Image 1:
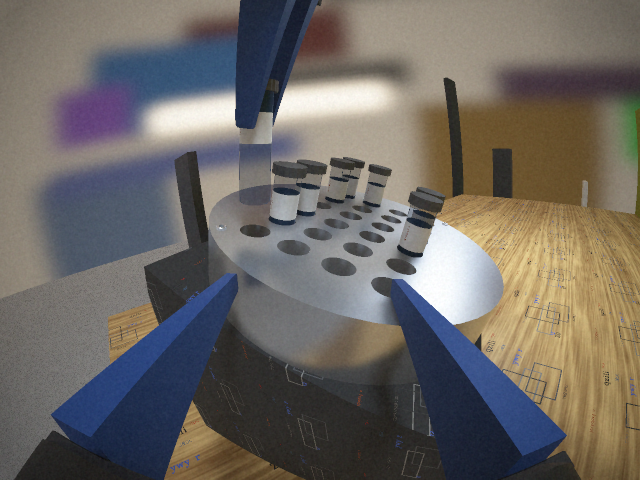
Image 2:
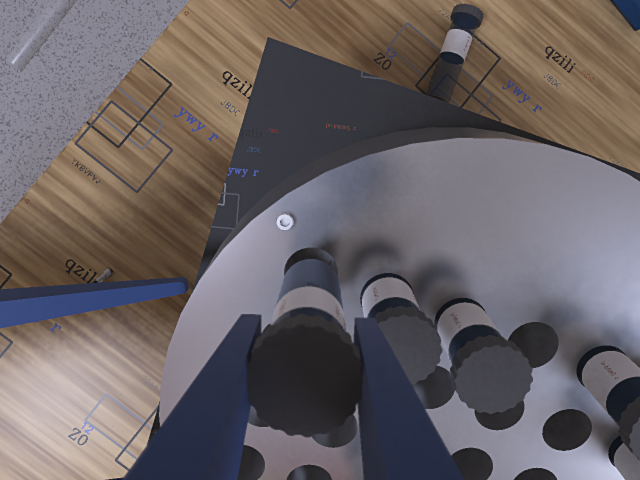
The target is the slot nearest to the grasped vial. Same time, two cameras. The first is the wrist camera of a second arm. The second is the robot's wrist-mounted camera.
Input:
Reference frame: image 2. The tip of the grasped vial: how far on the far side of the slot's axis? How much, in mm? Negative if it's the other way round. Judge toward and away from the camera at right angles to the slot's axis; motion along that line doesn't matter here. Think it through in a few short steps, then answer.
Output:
Image 2: tip at [311, 286], slot at [311, 273]
Image 1: tip at [254, 201], slot at [255, 230]
Let g be the gap along the axis, d the offset away from image 2's camera, and s the offset to the right in image 2
s ≈ 0.3 mm
In image 2 it looks 4.4 mm out along the axis: 0.35 g + 0.94 d = 4.4
In image 1 it looks 18.0 mm out along the axis: 0.91 g - 0.16 d + 0.37 s = 18.0
Solving: g = 19.2 mm, d = -2.5 mm
So: -2.5

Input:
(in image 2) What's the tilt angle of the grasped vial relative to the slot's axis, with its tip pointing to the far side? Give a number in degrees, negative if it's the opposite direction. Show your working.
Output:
If it were straight, the grasped vial would be seen about 22° from end-on
It's seen about 15° from end-on
Its back end leans 22 - 15 = 7° to the near side, so its tip points to the far side
So: 7
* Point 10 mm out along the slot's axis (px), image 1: [256, 216]
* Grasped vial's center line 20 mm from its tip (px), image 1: [255, 170]
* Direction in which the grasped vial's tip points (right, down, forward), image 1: [-0.07, 0.92, 0.39]
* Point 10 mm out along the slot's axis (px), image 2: [310, 283]
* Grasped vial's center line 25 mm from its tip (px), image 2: [309, 308]
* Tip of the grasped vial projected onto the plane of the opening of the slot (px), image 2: [312, 267]
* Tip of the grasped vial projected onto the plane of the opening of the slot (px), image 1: [252, 229]

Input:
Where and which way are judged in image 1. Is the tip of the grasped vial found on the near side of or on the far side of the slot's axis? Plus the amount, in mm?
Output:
1.2 mm to the far side

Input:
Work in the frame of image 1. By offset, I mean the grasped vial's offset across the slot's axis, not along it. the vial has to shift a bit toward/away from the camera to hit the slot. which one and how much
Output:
toward, 1.2 mm
